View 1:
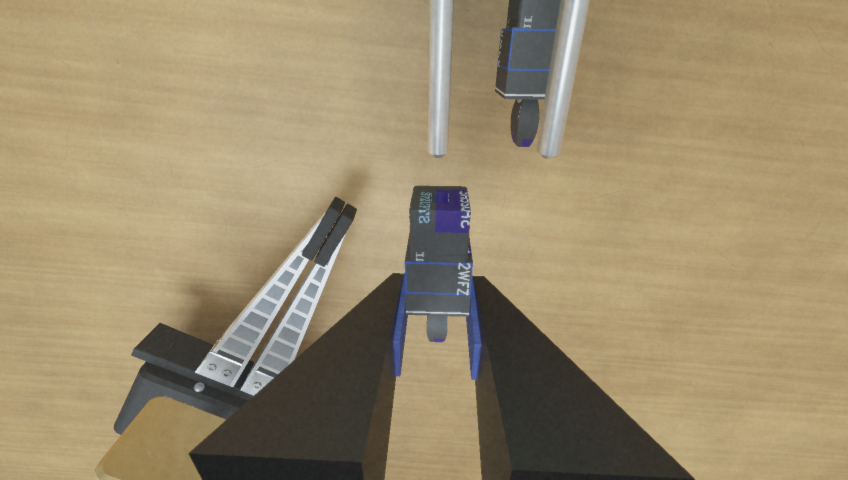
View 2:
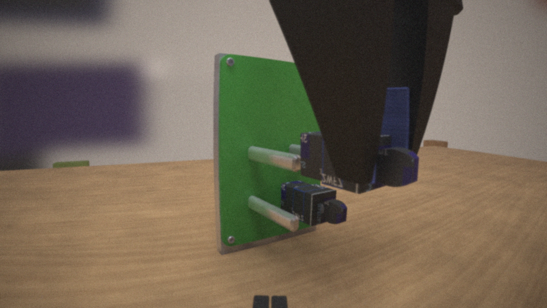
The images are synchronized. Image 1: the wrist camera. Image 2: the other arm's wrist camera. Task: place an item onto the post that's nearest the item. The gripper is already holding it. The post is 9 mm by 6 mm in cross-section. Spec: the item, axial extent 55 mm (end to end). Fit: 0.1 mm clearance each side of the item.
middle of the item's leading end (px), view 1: (440, 197)
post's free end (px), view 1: (437, 155)
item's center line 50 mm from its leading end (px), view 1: (437, 324)
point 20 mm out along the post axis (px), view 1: (435, 215)
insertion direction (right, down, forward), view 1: [0.01, -0.86, -0.50]
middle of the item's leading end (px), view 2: (314, 152)
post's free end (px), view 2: (298, 163)
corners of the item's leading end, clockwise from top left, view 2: (299, 132), (326, 131), (326, 171), (300, 176)
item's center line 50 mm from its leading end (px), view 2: (404, 168)
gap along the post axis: 10.9 mm
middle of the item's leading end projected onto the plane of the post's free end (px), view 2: (300, 150)
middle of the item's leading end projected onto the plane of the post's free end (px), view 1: (441, 161)

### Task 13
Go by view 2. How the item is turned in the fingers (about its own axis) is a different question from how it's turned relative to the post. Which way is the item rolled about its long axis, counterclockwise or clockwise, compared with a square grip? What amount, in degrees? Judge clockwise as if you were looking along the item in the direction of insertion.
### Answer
0°

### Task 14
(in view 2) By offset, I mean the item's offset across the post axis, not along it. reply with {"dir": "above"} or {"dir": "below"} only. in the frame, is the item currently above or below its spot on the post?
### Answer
{"dir": "above"}

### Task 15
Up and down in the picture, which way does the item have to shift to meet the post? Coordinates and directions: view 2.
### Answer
Down

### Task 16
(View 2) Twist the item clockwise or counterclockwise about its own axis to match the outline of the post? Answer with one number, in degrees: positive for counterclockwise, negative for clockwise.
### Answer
-2

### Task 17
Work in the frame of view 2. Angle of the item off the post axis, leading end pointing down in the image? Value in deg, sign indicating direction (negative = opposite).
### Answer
0

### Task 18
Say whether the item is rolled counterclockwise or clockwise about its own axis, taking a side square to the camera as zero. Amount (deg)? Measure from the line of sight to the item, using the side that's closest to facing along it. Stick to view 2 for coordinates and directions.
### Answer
counterclockwise, 12°

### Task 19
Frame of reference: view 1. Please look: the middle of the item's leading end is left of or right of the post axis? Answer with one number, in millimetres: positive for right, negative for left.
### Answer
1.2
